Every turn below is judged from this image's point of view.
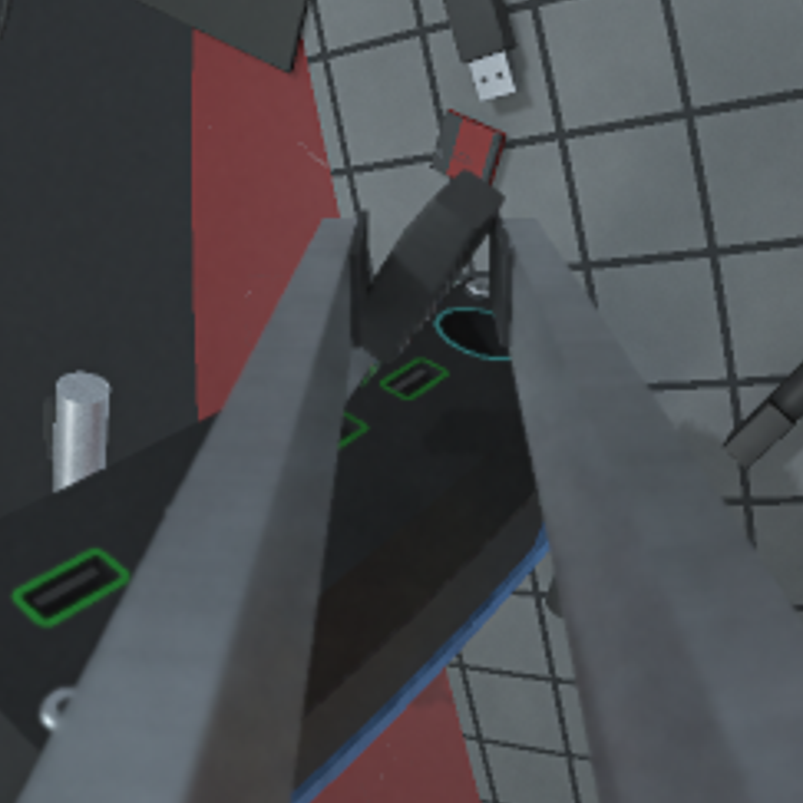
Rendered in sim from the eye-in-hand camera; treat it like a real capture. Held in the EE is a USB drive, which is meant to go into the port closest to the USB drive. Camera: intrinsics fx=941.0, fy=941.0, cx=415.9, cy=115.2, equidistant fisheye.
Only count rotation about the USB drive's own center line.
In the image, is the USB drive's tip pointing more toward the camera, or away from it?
Away

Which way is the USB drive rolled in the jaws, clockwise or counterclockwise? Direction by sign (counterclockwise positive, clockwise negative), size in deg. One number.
-25

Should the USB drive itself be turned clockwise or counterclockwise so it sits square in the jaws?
Counterclockwise
